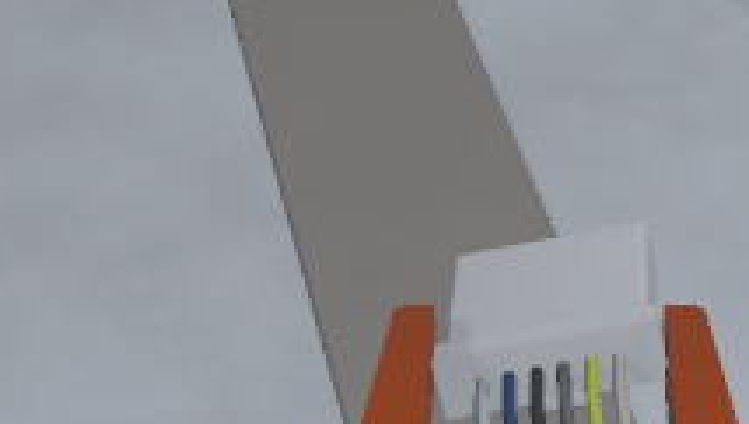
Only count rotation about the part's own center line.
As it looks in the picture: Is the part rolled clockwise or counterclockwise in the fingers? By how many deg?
counterclockwise, 13 degrees

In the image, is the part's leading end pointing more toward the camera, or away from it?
away
